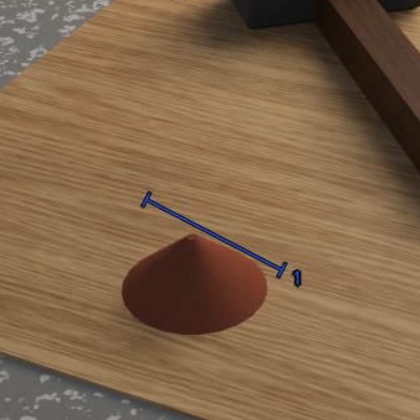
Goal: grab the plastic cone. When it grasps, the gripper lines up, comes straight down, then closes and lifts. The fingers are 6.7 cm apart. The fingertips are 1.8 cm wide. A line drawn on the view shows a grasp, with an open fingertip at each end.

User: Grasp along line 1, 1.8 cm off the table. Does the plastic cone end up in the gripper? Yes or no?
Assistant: No
